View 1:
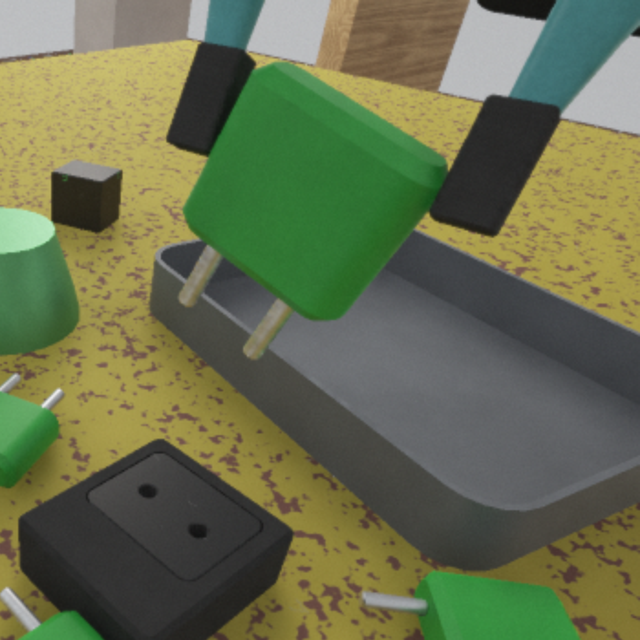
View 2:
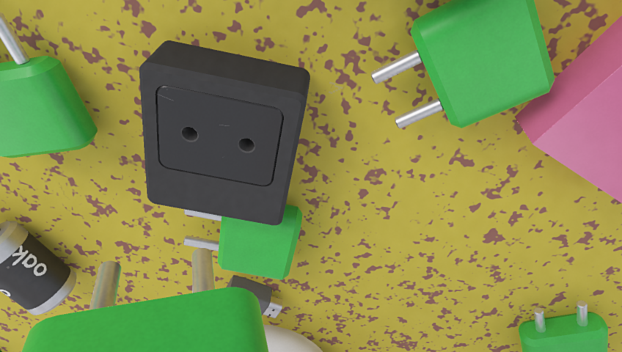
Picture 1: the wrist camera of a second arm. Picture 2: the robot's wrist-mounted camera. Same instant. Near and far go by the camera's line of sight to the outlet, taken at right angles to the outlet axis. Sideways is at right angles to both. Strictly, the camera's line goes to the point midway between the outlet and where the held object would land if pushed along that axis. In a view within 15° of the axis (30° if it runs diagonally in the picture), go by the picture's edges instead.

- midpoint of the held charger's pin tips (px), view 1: (217, 327)
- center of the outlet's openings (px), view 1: (172, 509)
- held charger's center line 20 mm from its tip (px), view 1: (266, 252)
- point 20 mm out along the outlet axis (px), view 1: (182, 455)
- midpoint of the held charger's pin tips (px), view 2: (157, 260)
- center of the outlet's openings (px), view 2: (218, 139)
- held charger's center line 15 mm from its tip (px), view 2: (153, 313)
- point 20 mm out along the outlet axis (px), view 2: (201, 176)
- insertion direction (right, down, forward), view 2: [0.06, -0.60, 0.80]
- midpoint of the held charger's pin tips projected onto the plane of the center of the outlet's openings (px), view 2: (218, 129)
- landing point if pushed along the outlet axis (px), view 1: (182, 503)

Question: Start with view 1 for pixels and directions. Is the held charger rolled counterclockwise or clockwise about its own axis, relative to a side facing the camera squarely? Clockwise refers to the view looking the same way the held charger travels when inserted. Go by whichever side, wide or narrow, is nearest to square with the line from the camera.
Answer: clockwise

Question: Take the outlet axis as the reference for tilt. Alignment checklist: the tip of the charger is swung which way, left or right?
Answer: left

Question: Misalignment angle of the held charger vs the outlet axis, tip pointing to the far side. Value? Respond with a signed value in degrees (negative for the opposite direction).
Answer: 2

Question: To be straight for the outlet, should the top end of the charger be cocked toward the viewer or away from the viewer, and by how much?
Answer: Away from the viewer, 2°

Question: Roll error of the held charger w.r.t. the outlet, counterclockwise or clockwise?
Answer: counterclockwise

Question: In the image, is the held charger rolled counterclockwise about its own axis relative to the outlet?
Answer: yes

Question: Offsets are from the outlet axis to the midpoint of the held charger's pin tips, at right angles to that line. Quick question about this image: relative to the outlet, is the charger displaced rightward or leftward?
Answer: It's displaced rightward.

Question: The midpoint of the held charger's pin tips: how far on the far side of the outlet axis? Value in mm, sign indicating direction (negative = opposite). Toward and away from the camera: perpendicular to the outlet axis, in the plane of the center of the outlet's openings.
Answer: 3.4

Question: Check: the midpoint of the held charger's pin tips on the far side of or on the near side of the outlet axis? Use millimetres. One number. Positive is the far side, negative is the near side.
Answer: 3.4

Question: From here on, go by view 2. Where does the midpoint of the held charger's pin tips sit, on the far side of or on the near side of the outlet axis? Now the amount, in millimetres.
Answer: 3.9 mm to the near side

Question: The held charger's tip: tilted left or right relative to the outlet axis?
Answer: left

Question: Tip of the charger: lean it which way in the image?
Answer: Right
